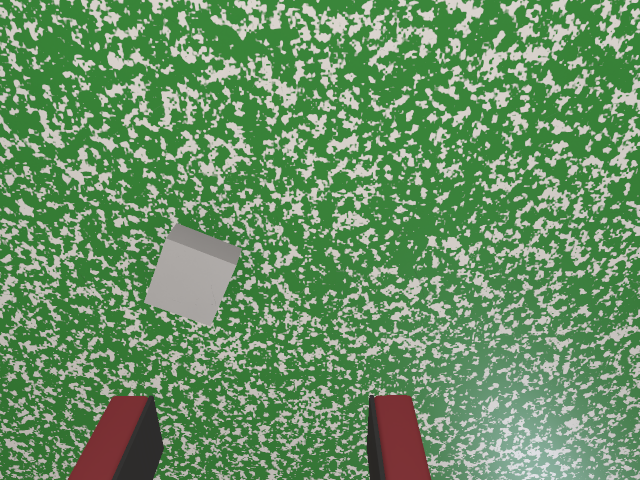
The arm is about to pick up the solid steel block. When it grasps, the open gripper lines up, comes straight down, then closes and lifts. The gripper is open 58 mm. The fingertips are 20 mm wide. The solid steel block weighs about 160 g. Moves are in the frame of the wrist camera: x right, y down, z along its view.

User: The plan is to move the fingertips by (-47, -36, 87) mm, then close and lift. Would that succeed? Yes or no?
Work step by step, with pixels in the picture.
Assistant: Open fingertips: (121, 271) and (247, 271)
Their height above the table: 12 mm
Way in: clear.
The fingers overlap it by 4 mm from their tips.
Width at the pads: 40 mm
Once gripped, the pads press on it head-on.
Weight: about 160 g
Center of mass: (193, 275), 5 mm horizontally from the middle of where it's gripped
The pads can hold that.
Answer: Yes
